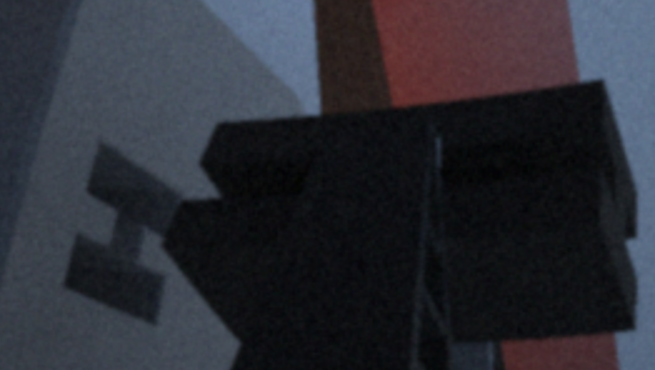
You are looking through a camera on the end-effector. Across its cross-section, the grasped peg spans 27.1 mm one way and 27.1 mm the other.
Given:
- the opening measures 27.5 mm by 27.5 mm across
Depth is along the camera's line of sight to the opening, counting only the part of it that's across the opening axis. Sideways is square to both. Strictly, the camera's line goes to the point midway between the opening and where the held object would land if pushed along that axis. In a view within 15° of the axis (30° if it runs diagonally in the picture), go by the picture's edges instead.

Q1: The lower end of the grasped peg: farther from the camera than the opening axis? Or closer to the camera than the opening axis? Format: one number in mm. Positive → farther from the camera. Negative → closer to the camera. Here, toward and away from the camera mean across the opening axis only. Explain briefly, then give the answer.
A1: Tip at (226, 233), opening at (128, 237)
Gap along the axis ≈ 22.5 mm
Pushed straight in, it lands at (118, 223)
Its miss has a component of 10.3 px closer to the camera
Scale that way ≈ 3.33 px/mm
Offset = 10.3 / 3.33 = 3.1 mm
So: -3.1

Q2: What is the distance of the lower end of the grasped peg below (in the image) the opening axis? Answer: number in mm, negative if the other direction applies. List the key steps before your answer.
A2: Tip at (226, 233), opening at (128, 237)
Gap along the axis ≈ 22.5 mm
Pushed straight in, it lands at (118, 223)
Its miss has a component of 12.2 px up in the image
Scale that way ≈ 5.37 px/mm
Offset = 12.2 / 5.37 = 2.3 mm
So: -2.3

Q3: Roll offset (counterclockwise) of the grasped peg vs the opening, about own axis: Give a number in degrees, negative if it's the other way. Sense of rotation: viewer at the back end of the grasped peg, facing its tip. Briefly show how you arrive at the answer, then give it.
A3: Across its tip, its midline runs from (200, 296) to (250, 174)
Matched to the opening, that would run from (217, 309) to (236, 160)
So it's rolled about 22° clockwise
So: -22

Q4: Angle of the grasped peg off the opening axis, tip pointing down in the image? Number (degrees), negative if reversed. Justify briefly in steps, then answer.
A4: Tip at (226, 233)
50 mm back along its center line: (521, 218)
If it were straight, that would be at (524, 237)
The difference has a component of 19.2 px up in the image
At about 6.54 px/mm, that's 19.2 / 6.54 = 2.9 mm
Its back end leans asin(2.9 / 50) = 3° that way, so its tip points down in the image
So: 3

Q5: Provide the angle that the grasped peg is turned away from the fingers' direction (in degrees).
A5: 80

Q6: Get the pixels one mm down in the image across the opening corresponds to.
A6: 5.3

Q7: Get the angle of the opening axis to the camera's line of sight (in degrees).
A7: 54
